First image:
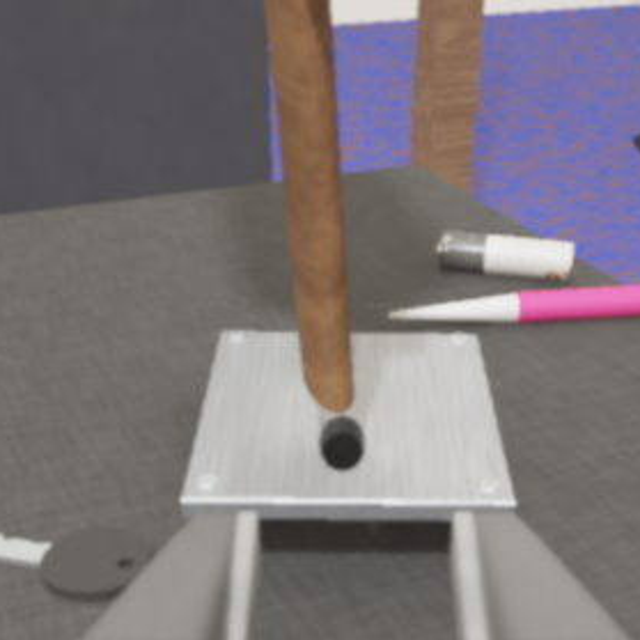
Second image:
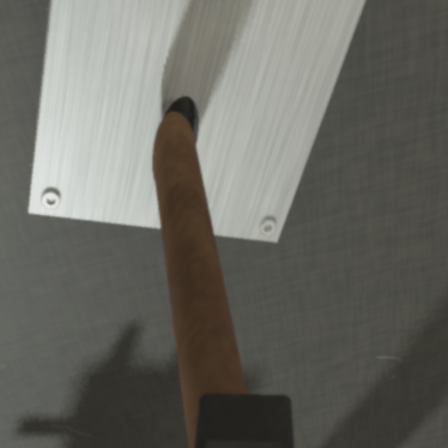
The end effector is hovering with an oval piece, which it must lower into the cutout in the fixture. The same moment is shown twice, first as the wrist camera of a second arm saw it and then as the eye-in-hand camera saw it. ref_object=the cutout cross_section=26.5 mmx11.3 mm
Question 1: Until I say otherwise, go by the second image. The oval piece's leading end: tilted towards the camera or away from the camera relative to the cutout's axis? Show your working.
Leading end at (174, 160)
50 mm back along its center line: (198, 302)
If it were straight, that would be at (223, 277)
The difference has a component of 14.9 px away from the camera
At about 4.03 px/mm, that's 14.9 / 4.03 = 3.7 mm
Its back end leans asin(3.7 / 50) = 4° that way, so its leading end points towards the camera
=> towards

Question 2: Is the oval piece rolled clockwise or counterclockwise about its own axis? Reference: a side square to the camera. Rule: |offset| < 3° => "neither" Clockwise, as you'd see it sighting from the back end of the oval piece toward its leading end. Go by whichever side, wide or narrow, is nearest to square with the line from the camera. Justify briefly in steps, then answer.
Across its leading end, its midline runs from (152, 162) to (196, 159)
Square to the camera, that would run from (153, 164) to (196, 157)
So it's rolled about 8° clockwise
=> clockwise

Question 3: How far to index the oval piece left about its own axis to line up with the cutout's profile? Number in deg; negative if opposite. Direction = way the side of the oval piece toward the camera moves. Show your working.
Across its leading end, its midline runs from (152, 162) to (196, 159)
Matched to the cutout, that would run from (153, 156) to (195, 164)
So it's rolled about 15° left
=> -15

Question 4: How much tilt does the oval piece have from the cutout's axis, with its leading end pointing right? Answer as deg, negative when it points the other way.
7

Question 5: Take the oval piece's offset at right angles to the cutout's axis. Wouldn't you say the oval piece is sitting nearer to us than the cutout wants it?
Yes

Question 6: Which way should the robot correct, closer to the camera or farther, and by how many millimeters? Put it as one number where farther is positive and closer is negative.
+4.0 mm
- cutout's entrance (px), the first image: (342, 442)
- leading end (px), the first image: (327, 381)
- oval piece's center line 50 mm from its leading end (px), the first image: (311, 173)
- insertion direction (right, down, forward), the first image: [-0.02, 0.80, 0.60]
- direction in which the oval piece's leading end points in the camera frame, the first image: [0.05, 0.71, 0.70]
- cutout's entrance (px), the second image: (175, 145)
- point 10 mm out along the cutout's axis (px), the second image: (182, 162)
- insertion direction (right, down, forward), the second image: [-0.23, -0.66, 0.72]
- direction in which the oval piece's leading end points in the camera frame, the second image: [-0.13, -0.75, 0.65]
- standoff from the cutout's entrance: 15.0 mm
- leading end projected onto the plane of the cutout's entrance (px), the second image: (164, 134)
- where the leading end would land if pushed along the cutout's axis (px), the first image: (327, 437)

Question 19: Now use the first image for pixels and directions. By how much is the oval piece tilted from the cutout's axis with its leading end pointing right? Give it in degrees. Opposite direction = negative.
4

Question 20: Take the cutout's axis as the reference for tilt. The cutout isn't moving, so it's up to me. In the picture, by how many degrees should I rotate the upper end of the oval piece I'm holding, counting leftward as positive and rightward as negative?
-4°

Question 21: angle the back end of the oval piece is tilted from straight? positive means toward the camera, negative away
+8°

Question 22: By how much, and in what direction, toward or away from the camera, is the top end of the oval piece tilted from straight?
8° toward the camera
